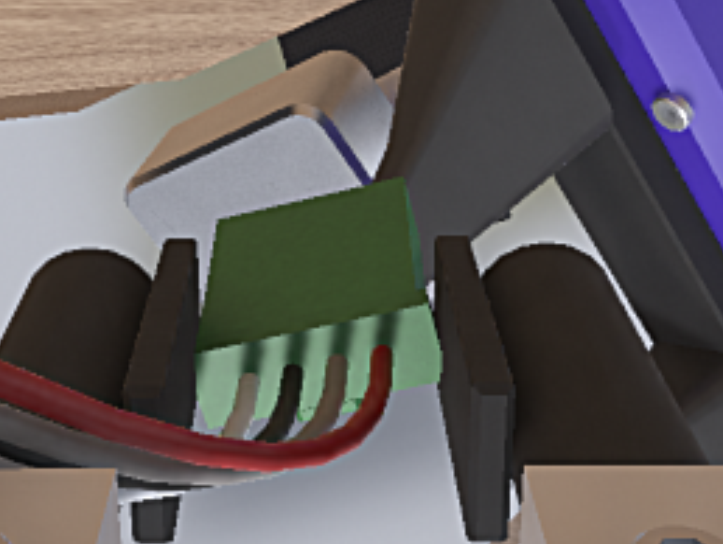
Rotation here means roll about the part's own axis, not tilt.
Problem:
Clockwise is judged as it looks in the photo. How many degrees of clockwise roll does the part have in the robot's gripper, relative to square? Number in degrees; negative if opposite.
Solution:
-14
